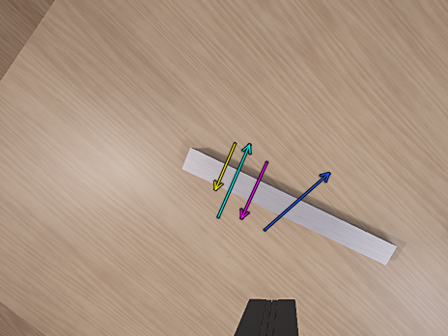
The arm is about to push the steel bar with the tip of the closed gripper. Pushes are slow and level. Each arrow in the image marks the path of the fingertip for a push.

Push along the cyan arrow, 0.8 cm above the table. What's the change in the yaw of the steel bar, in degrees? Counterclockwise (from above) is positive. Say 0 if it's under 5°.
-27
